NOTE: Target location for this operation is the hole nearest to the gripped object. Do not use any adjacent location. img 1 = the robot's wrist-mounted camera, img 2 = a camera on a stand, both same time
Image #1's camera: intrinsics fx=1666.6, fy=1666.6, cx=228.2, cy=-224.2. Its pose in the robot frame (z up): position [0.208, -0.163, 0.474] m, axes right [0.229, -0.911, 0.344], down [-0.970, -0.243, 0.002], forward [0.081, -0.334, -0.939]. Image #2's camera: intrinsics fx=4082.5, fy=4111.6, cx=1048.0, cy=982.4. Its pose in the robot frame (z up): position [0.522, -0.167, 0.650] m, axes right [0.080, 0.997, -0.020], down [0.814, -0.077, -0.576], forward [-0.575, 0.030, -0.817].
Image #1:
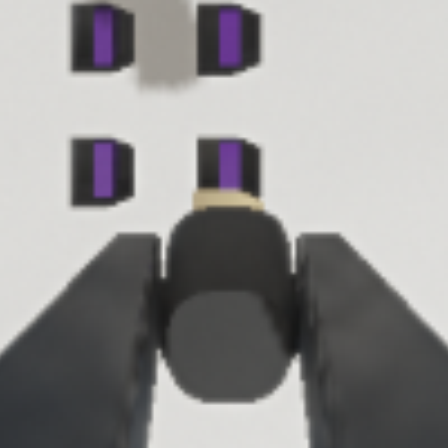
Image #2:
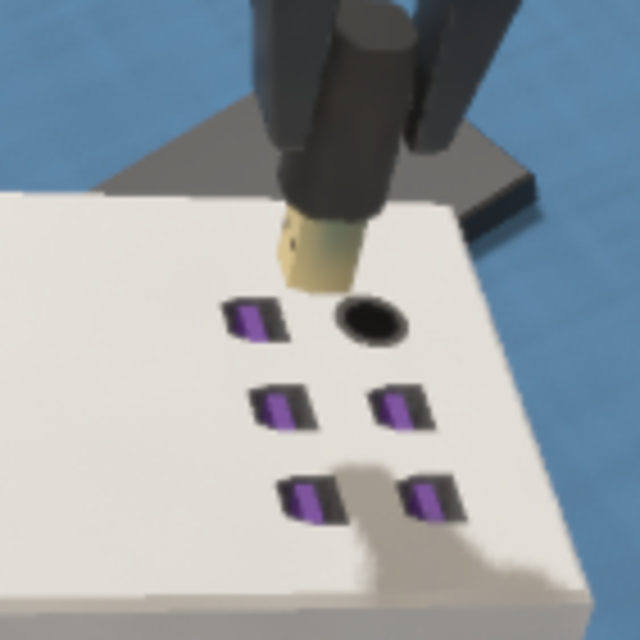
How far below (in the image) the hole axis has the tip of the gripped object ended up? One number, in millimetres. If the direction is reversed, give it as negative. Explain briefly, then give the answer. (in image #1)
Tip at (228, 228), hole at (229, 171)
Gap along the axis ≈ 20.4 mm
Pushed straight in, it lands at (229, 179)
Its miss has a component of 7.9 px toward the bottom of the picture
Scale that way ≈ 8.66 px/mm
Offset = 7.9 / 8.66 = 0.9 mm
=> 0.9
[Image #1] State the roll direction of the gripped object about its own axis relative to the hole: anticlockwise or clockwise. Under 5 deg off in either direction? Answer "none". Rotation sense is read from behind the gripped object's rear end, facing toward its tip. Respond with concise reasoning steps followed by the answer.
Across its tip, its midline runs from (193, 228) to (264, 228)
Matched to the hole, that would run from (193, 228) to (264, 228)
So it's rolled about 0°
=> none
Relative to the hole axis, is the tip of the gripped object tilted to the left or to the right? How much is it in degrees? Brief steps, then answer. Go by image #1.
Tip at (228, 228)
30 mm back along its center line: (228, 323)
If it were straight, that would be at (227, 324)
The difference has a component of 1.0 px to the right
At about 11.74 px/mm, that's 1.0 / 11.74 = 0.1 mm
Its rear end leans asin(0.1 / 30) = 0° that way
=> 0 deg
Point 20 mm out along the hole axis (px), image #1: (228, 218)
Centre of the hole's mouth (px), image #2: (282, 408)
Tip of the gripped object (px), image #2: (311, 272)
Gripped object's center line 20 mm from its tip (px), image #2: (343, 137)
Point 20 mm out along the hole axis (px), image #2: (312, 280)
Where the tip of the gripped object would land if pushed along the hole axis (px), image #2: (280, 402)
